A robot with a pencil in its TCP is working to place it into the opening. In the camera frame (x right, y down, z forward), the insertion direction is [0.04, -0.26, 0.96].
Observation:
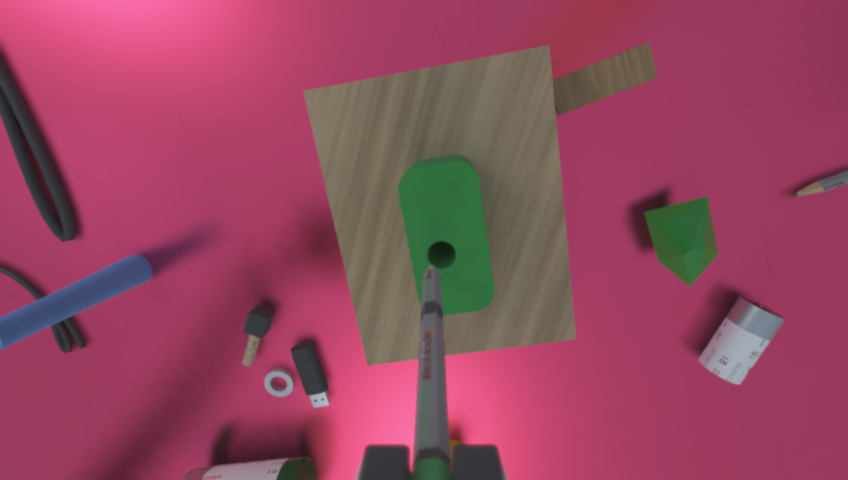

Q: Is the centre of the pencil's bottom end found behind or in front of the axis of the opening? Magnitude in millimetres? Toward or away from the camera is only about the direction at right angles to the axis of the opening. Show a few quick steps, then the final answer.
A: Leading end at (431, 264), opening at (441, 255)
Gap along the axis ≈ 0.2 mm
Pushed straight in, it lands at (431, 264)
Its miss has a component of 10.3 px away from the viewer
Scale that way ≈ 1.96 px/mm
Offset = 10.3 / 1.96 = 5.3 mm
Answer: behind, 5.3 mm

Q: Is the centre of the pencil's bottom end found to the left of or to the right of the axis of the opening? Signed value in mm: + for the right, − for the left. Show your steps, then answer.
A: Leading end at (431, 264), opening at (441, 255)
Gap along the axis ≈ 0.2 mm
Pushed straight in, it lands at (431, 264)
Its miss has a component of 8.8 px to the left
Scale that way ≈ 2.06 px/mm
Offset = 8.8 / 2.06 = 4.3 mm
Answer: -4.3

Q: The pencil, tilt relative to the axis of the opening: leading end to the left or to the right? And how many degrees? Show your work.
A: Leading end at (431, 264)
50 mm back along its center line: (431, 307)
If it were straight, that would be at (425, 307)
The difference has a component of 5.9 px to the right
At about 2.68 px/mm, that's 5.9 / 2.68 = 2.2 mm
Its back end leans asin(2.2 / 50) = 3° that way, so its leading end points to the left
Answer: left, 3 degrees
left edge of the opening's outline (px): (427, 253)
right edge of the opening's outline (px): (456, 256)
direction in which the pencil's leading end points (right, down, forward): [0.00, -0.26, 0.96]
